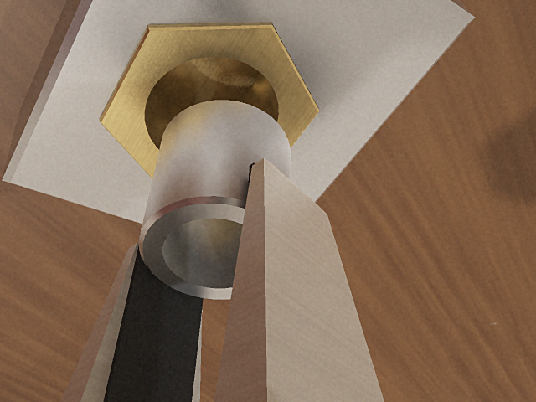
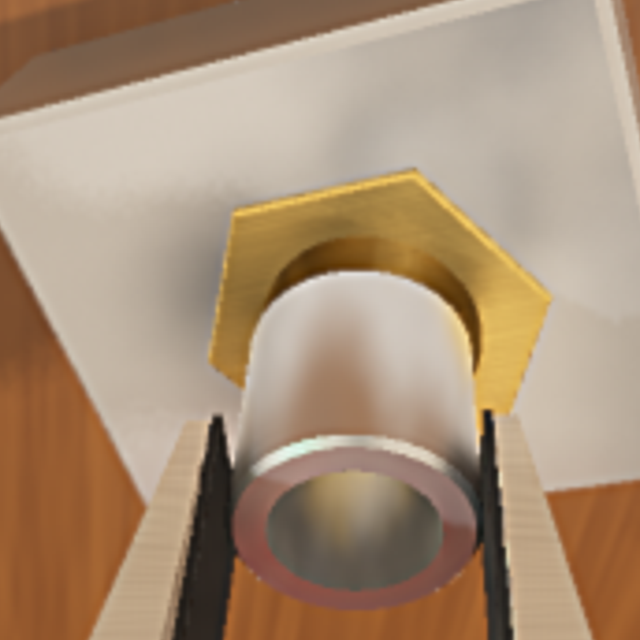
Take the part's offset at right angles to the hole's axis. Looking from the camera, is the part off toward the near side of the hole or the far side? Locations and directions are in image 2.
Near side

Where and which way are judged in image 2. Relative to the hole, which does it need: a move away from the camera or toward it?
away

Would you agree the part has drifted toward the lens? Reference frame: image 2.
Yes

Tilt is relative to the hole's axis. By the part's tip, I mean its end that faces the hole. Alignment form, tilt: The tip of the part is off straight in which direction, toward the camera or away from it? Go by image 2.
The tip is off straight by 4° toward the camera.

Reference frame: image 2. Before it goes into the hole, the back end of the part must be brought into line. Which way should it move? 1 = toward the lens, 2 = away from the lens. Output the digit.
1

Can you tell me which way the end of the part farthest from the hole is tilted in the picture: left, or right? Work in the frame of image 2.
Right
